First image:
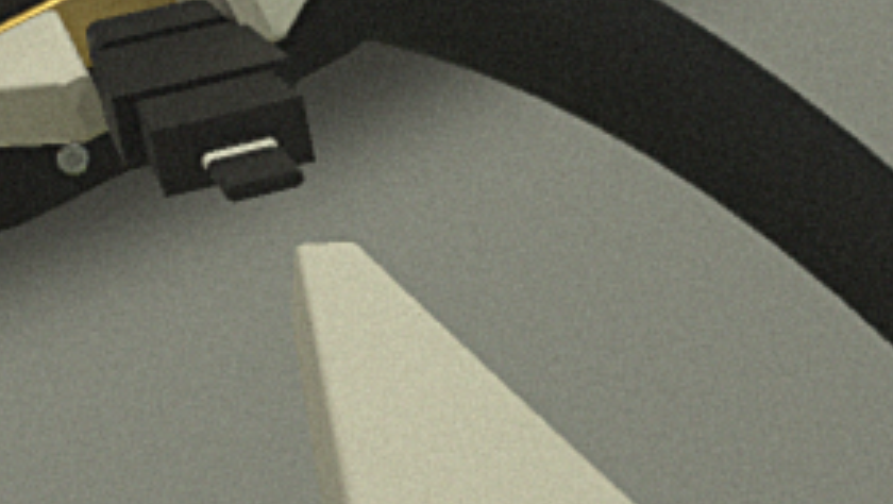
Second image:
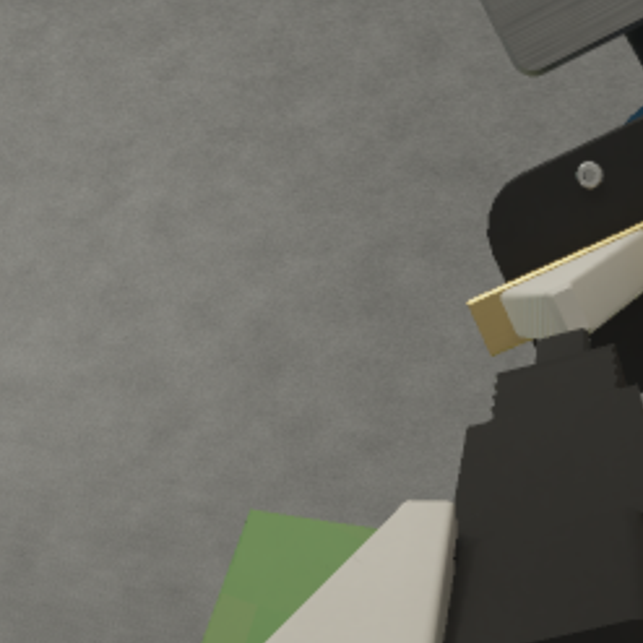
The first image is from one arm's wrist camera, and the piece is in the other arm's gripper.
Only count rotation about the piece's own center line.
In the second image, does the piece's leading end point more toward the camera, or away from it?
away
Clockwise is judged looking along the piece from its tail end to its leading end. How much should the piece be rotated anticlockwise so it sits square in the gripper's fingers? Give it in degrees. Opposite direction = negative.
-15
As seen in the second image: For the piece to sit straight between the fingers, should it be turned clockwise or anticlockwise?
clockwise
